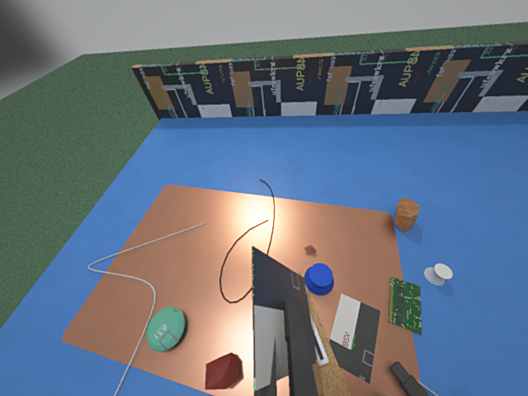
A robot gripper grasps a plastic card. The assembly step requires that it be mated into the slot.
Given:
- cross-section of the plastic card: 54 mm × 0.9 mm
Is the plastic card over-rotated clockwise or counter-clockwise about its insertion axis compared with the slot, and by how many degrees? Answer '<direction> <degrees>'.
clockwise 14.8
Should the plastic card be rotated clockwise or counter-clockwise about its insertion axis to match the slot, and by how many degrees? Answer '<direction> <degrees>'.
counter-clockwise 14.8
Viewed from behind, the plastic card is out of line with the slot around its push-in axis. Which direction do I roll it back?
Counterclockwise
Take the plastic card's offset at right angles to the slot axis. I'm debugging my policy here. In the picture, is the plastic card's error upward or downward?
Downward
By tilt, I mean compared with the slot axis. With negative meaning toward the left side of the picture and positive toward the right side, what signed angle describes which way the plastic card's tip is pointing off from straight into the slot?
+21.6°
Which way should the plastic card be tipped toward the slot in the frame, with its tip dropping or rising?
dropping
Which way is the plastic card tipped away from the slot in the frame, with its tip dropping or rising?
rising
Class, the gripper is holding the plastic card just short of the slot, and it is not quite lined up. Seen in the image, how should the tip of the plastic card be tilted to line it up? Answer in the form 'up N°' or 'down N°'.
down 5.0°
